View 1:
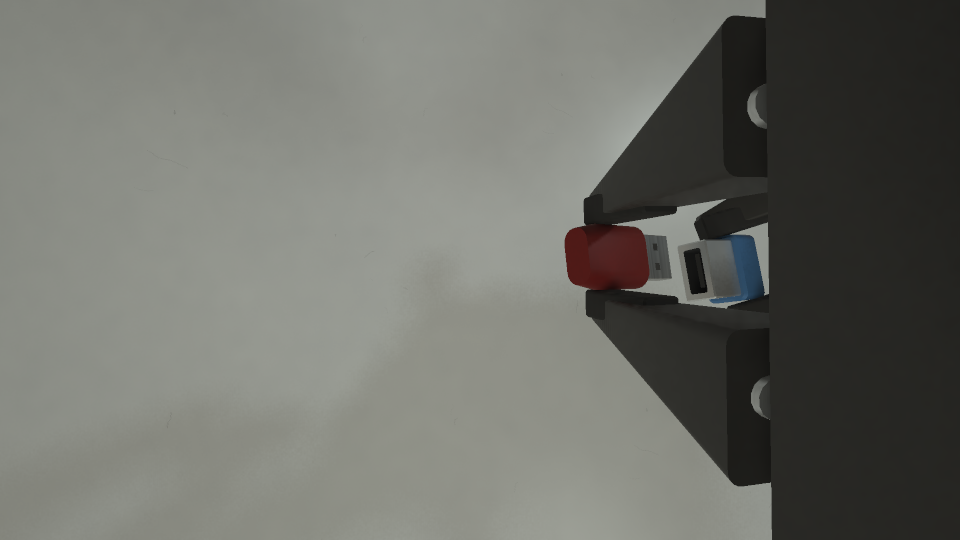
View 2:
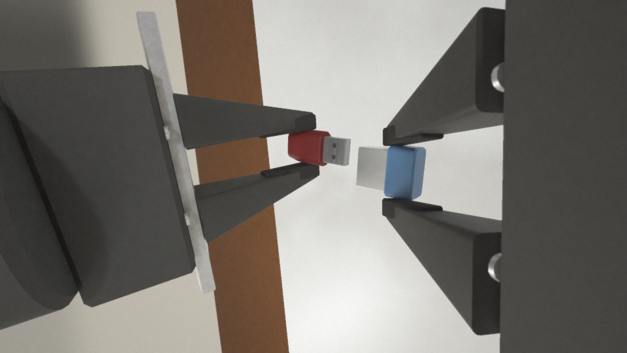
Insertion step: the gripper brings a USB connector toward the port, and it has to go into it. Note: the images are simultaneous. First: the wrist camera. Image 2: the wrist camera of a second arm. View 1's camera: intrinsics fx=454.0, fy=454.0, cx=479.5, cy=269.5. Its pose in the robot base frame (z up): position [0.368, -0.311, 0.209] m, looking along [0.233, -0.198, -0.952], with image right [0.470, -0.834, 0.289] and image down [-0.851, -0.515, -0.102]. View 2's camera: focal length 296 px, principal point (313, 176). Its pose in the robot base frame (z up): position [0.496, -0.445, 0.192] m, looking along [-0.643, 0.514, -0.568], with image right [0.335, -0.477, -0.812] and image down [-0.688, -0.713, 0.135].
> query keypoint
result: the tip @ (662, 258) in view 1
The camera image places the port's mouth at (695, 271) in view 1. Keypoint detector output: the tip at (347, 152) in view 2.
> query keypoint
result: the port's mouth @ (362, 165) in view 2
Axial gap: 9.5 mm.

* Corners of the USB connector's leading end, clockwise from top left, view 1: (652, 239), (666, 235), (672, 278), (658, 281)
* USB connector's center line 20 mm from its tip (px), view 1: (613, 257)
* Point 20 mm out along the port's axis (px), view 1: (650, 273)
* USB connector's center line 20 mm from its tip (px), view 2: (312, 146)
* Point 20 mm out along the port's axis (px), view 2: (324, 160)
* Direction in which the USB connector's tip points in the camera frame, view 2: [0.78, 0.18, -0.60]
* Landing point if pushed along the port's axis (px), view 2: (366, 154)
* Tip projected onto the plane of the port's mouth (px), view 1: (683, 257)
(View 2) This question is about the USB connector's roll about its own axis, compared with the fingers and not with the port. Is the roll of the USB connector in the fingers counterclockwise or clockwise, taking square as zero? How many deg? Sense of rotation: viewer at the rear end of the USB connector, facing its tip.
9° counterclockwise
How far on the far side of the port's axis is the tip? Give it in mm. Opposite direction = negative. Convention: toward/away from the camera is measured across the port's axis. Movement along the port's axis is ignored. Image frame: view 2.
2.3
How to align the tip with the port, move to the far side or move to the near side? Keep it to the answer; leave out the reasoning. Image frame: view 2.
Near side
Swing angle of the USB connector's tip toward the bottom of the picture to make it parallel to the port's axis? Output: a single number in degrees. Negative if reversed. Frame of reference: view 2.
-2
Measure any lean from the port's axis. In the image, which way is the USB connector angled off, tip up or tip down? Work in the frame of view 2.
Tip down
